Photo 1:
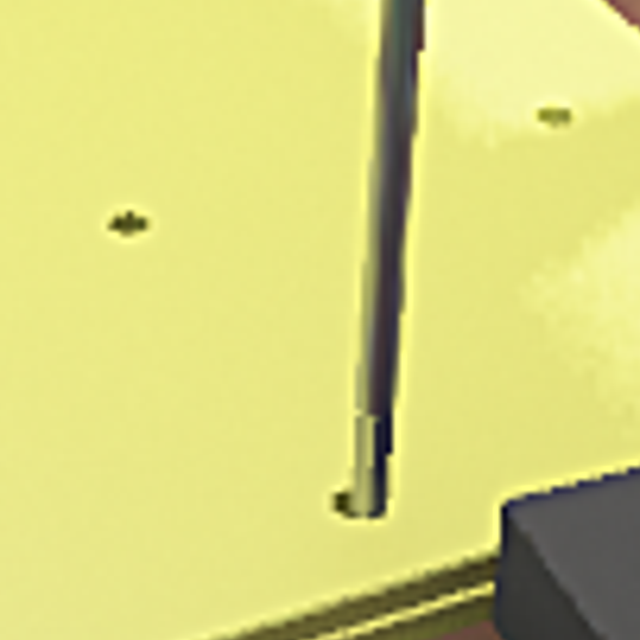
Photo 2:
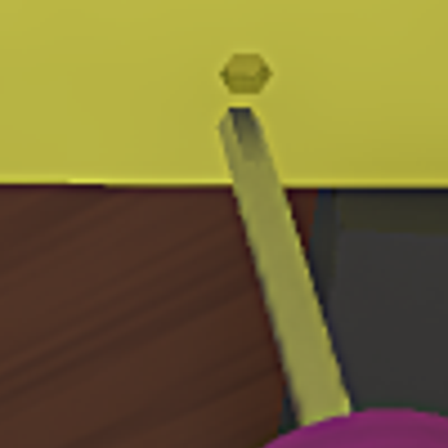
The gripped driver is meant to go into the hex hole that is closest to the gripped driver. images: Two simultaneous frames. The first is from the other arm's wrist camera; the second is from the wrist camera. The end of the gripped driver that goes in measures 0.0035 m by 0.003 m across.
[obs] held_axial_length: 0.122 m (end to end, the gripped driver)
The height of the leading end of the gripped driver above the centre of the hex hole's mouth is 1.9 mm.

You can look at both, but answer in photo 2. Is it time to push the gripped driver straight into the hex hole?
No. Tilt the gripped driver's back end 4 degrees to the left and 4 degrees further from the camera, pivoting on its leading end. Twist it 2 degrees clockwise, as seen from its back end. Shift the gripped driver 1 mm to the right and 3 mm nearer to the camera. Then push it straight in.
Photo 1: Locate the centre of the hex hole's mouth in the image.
(353, 503)
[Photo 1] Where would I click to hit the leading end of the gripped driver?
(368, 510)
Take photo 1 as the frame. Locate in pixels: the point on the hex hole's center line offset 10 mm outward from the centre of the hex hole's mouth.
(358, 406)
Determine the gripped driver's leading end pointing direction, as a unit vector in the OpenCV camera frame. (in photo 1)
[-0.03, 0.81, 0.58]
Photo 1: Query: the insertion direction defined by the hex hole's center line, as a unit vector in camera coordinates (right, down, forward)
[-0.01, 0.75, 0.66]
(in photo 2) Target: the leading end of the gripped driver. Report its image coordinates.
(239, 123)
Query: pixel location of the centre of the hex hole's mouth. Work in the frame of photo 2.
(245, 74)
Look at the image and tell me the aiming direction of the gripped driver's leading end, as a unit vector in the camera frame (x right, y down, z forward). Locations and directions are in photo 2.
[-0.04, -0.28, 0.96]
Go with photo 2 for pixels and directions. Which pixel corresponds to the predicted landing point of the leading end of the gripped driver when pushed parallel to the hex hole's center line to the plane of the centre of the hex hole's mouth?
(237, 112)
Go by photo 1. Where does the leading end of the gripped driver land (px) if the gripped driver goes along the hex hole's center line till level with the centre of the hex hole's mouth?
(367, 528)
